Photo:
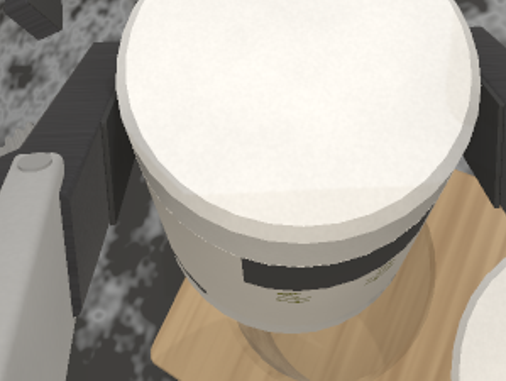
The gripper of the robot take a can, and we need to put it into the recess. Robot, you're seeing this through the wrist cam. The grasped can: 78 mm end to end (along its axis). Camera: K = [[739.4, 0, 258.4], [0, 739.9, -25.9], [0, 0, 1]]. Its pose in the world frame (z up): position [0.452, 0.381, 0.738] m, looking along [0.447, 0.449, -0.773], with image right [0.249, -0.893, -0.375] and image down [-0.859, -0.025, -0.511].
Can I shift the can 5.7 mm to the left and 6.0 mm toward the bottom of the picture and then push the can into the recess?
No. Tilt the can's rear end 21.3 degrees to the left, pivoting on its leading end. Then make that move, and guide it straight in.

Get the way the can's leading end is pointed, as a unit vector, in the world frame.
[-0.13, 0.34, -0.93]

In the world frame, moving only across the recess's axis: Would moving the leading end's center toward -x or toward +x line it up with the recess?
-x

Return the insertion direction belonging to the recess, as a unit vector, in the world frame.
[0.00, 0.00, -1.00]

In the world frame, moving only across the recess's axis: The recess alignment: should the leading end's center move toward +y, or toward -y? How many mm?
+y, 3.9 mm

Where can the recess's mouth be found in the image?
(322,263)

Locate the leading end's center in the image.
(288,201)

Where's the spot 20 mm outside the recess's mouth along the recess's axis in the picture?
(300,248)

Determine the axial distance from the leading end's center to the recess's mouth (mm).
45.4 mm

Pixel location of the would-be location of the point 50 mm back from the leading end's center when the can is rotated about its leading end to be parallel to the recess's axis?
(205,135)

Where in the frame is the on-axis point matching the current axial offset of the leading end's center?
(267,226)

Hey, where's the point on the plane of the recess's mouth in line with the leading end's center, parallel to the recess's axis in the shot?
(339,241)
